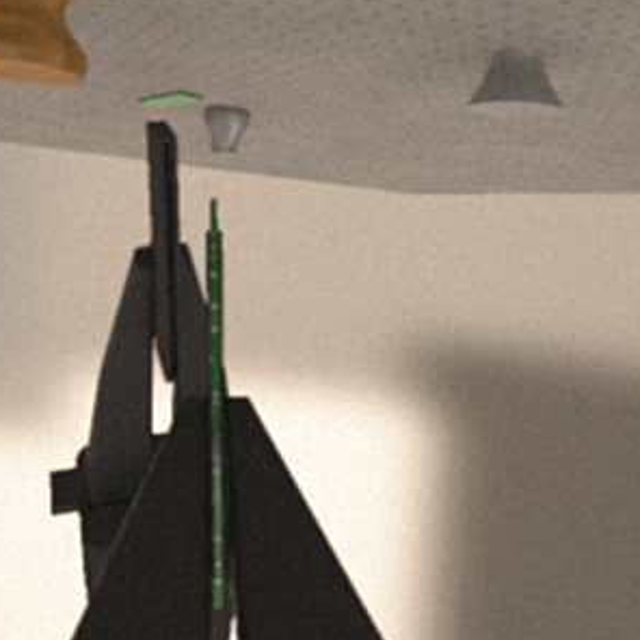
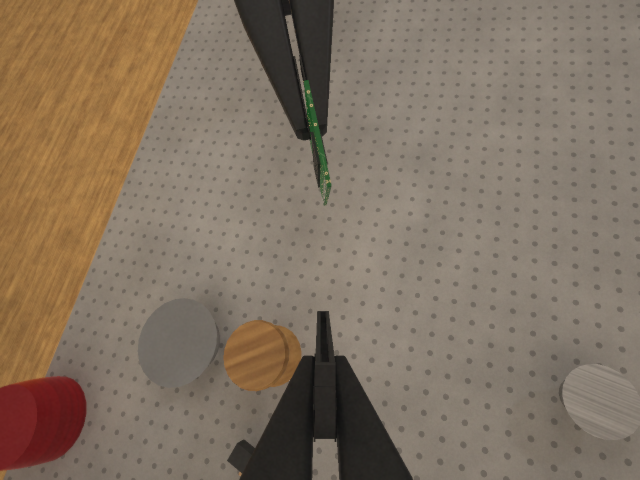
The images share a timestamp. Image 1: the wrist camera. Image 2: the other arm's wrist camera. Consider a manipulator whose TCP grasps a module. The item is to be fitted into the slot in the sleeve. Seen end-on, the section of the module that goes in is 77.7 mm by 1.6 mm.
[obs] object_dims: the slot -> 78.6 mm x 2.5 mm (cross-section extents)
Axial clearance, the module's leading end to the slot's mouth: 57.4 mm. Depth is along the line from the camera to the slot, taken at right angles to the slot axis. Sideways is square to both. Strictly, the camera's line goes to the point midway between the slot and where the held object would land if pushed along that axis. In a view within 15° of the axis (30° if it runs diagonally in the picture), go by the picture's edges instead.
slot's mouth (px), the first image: (171, 266)
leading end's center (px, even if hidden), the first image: (215, 350)
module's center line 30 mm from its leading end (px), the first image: (216, 431)
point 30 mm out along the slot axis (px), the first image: (189, 309)
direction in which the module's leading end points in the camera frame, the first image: [0.00, -0.29, 0.96]
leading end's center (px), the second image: (326, 198)
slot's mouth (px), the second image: (323, 329)
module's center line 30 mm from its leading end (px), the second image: (312, 132)
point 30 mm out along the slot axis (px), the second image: (323, 260)
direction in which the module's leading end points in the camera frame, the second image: [0.22, 0.98, 0.02]
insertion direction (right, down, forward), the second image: [0.00, 1.00, 0.00]
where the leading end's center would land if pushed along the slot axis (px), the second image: (326, 328)
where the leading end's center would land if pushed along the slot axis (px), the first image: (175, 258)
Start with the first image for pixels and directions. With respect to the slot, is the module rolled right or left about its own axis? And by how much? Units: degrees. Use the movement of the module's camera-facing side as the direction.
0°
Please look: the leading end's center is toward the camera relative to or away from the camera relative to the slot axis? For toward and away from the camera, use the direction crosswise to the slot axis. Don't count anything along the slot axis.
toward
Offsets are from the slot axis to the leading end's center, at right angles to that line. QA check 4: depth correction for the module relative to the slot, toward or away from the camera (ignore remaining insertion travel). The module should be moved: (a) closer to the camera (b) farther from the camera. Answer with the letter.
b
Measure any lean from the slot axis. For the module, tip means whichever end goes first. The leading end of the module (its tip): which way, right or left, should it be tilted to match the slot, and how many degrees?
Left, 12°
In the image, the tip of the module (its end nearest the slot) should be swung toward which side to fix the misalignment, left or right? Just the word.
left
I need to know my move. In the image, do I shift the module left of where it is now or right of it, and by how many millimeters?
Left of it, 2.1 mm
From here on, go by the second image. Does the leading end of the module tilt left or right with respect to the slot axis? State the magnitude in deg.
right, 13°
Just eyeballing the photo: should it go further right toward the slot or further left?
It should go further left.
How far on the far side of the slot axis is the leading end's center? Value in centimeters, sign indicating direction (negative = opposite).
0.25
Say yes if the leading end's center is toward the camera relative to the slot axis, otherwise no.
no
